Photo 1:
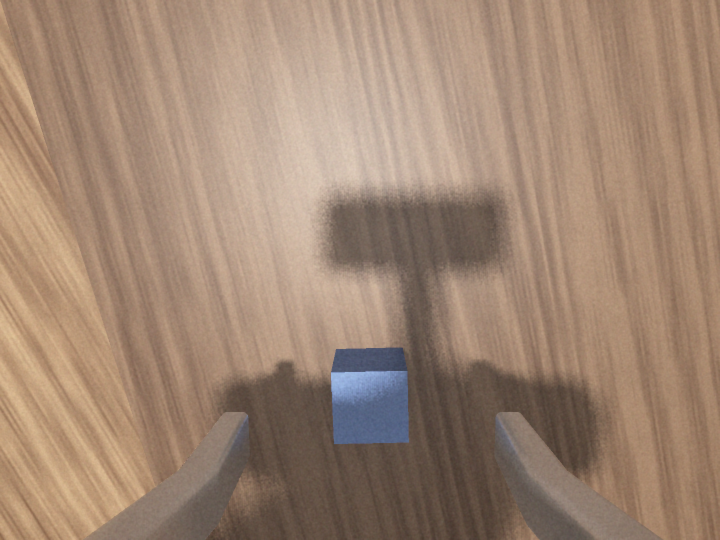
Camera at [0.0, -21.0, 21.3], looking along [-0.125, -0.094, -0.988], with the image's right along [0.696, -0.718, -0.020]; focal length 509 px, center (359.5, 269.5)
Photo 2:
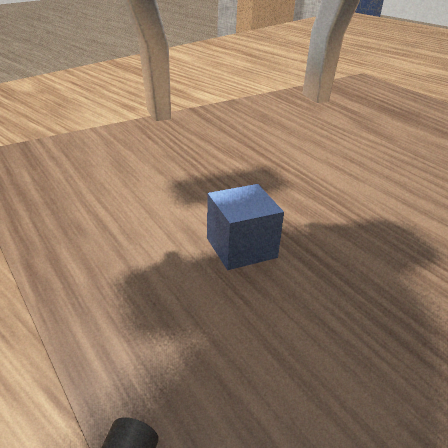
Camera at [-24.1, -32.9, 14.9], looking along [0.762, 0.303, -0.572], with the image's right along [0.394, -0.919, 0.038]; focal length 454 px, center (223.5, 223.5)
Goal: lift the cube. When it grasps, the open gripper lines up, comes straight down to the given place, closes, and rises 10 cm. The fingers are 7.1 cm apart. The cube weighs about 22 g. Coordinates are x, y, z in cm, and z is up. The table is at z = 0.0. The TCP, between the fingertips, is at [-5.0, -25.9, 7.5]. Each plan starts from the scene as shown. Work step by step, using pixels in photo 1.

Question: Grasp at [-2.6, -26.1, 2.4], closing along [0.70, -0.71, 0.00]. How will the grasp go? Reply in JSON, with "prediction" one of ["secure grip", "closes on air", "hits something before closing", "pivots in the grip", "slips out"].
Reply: Open fingertips: [325, 333] and [512, 332]
Their height above the table: 2.4 cm
Way in: clear.
Between the pads: nothing. They close 0.6 cm to the side of it.
Answer: {"prediction": "closes on air"}

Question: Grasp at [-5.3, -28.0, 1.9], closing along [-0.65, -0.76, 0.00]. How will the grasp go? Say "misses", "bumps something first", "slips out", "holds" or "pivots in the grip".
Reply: Open fingertips: [395, 323] and [409, 490]
Their height above the table: 1.9 cm
Way in: clear.
The fingers overlap it by 1.0 cm from their tips.
Width at the pads: 2.9 cm
Once gripped, the pads press on it head-on.
Weight: about 22 g
Center of mass: [370, 392], 1.2 cm horizontally from the middle of where it's gripped
The pads can hold that.
Answer: holds

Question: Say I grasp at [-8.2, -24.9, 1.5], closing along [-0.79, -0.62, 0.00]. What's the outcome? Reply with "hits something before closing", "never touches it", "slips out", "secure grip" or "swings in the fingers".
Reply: Open fingertips: [291, 480] and [306, 317]
Their height above the table: 1.5 cm
Way in: clear.
Between the pads: nothing. They close 0.5 cm to the side of it.
Answer: never touches it

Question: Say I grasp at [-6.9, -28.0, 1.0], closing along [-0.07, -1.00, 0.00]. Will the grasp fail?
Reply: Open fingertips: [317, 363] and [428, 482]
Their height above the table: 1.0 cm
Way in: clear.
The fingers overlap it by 1.9 cm from their tips.
They meet a corner or a slope.
That's too steep for friction to hold.
Answer: Yes
